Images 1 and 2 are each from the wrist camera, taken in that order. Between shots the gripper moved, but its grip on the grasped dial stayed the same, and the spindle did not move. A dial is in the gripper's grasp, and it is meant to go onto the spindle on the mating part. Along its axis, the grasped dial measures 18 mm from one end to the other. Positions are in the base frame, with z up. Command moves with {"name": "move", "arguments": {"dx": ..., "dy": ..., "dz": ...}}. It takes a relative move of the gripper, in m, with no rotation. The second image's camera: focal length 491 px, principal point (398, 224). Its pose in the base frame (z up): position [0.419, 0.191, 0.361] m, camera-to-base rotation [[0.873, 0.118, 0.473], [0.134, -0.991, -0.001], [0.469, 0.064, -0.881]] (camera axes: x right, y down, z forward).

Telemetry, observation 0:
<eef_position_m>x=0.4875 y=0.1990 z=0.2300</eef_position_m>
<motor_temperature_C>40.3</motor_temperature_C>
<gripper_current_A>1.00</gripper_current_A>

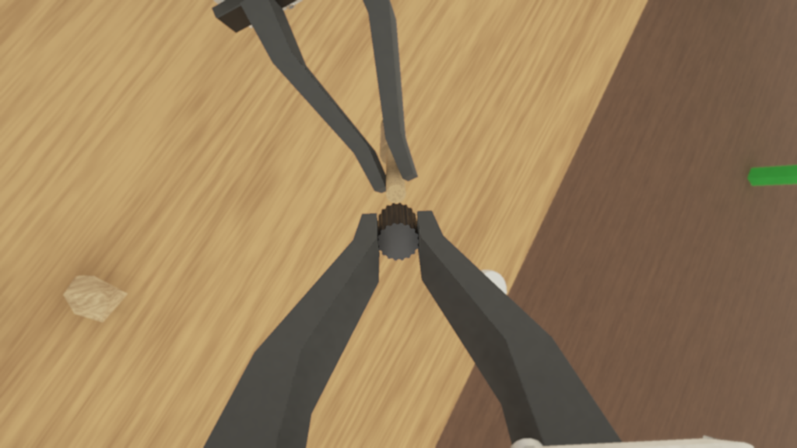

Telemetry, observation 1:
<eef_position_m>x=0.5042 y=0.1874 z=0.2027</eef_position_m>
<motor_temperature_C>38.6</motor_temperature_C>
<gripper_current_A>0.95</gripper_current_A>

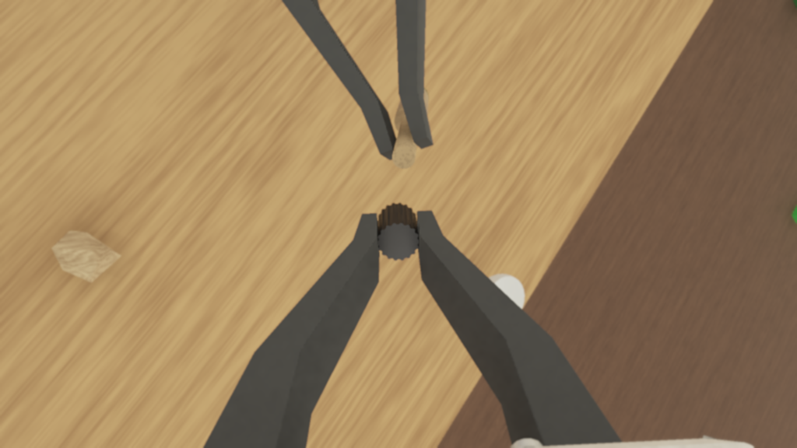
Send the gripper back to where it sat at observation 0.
{"name": "move", "arguments": {"dx": -0.0167, "dy": 0.0116, "dz": 0.0273}}
